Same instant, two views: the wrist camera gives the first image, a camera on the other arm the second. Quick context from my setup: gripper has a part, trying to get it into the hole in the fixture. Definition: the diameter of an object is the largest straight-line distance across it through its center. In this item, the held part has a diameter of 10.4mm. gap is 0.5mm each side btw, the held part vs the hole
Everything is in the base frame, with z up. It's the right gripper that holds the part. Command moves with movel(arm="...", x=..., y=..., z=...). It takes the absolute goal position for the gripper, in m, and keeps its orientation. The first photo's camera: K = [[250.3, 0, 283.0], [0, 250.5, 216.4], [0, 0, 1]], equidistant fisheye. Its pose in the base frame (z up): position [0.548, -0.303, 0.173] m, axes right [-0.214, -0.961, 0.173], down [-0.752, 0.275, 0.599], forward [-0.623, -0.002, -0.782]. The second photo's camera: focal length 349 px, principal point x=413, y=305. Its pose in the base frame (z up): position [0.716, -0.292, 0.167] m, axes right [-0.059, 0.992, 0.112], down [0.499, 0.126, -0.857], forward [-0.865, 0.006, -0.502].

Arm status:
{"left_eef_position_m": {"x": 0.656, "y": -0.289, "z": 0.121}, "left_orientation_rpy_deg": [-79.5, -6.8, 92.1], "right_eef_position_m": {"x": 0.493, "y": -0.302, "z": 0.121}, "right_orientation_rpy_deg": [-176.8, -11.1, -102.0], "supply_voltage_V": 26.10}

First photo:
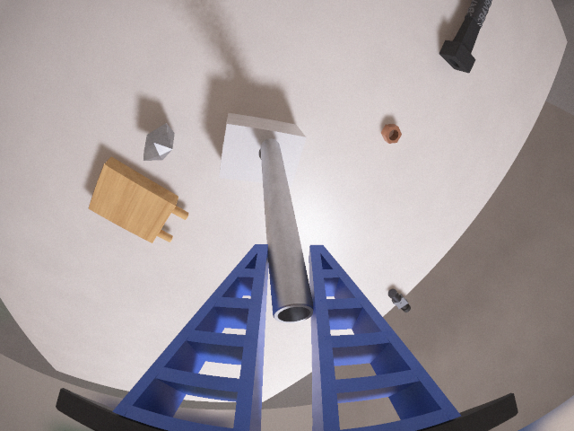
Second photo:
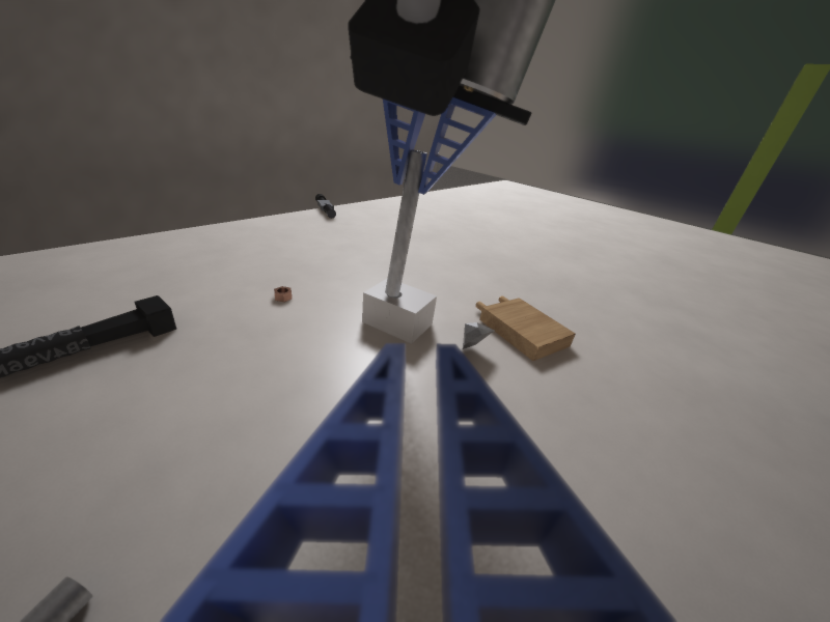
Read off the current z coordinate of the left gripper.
0.121 m

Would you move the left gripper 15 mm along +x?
movel(arm="left", x=0.671, y=-0.289, z=0.121)
